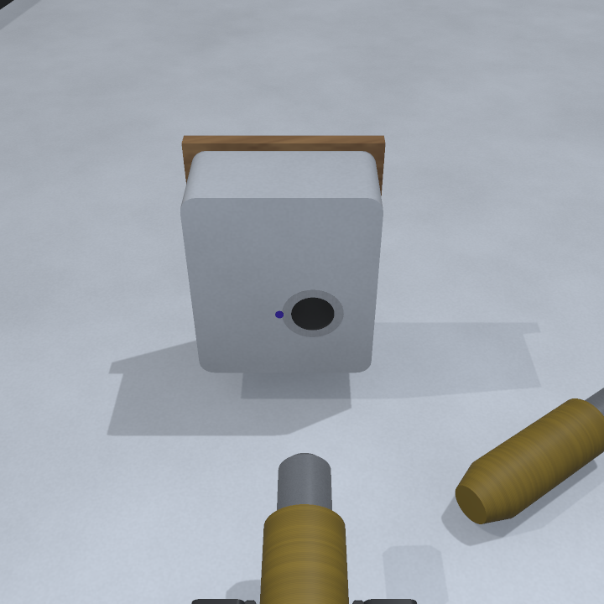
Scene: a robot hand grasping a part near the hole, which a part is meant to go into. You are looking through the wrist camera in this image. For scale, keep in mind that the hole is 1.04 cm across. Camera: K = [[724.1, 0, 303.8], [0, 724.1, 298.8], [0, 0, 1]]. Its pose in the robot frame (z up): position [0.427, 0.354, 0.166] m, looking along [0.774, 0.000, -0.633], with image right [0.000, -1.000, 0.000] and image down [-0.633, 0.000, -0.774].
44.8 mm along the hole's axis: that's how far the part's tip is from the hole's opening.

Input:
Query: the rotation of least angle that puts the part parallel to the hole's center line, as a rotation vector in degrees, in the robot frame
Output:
[0, 0, 0]
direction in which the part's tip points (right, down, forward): [0.00, -0.63, 0.78]
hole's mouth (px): (312, 314)
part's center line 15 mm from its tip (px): (304, 533)
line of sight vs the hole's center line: 40°
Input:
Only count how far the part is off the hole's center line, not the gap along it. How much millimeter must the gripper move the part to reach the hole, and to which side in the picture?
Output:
2.0 mm to the right
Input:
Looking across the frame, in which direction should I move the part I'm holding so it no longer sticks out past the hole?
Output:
To the right.
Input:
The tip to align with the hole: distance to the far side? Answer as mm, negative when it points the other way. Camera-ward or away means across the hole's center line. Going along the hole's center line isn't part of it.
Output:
+0.3
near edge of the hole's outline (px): (312, 297)
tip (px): (304, 464)
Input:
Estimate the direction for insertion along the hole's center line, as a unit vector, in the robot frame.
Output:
[1.00, 0.00, 0.00]
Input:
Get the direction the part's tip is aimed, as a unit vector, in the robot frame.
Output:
[1.00, 0.00, 0.00]
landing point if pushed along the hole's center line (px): (304, 313)
